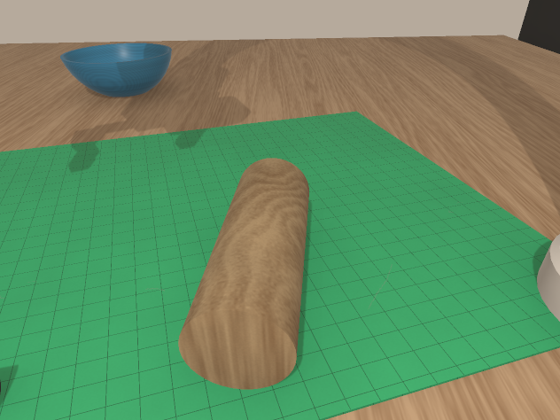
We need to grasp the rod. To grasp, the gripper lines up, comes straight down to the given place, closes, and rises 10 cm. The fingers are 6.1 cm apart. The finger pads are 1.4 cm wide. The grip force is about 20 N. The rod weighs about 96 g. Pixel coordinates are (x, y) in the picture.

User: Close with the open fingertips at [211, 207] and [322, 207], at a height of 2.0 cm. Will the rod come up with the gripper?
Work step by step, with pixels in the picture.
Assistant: Way in: clear.
The fingers overlap it by 2.1 cm from their tips.
Width at the pads: 4.1 cm
Once gripped, the pads press on it head-on.
Weight: about 96 g
Center of mass: [260, 251], 4.2 cm horizontally from the middle of where it's gripped
The pads can hold that.
Answer: Yes
